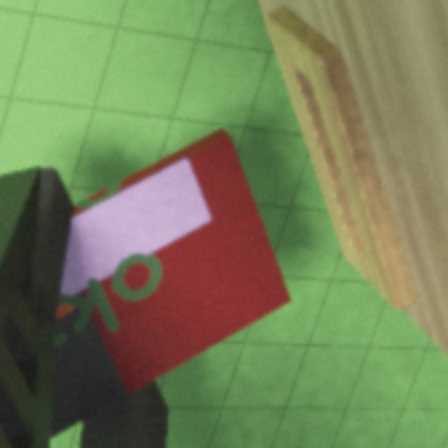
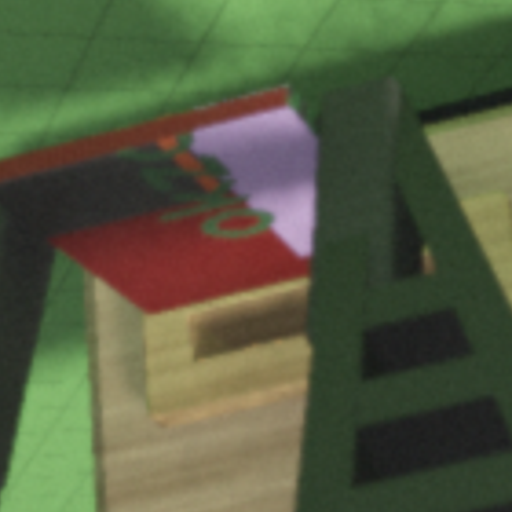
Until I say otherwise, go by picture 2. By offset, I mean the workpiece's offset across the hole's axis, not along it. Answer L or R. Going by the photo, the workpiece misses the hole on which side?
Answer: L

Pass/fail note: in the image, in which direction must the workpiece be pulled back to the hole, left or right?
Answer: Right

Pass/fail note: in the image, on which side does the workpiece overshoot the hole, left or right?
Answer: Left
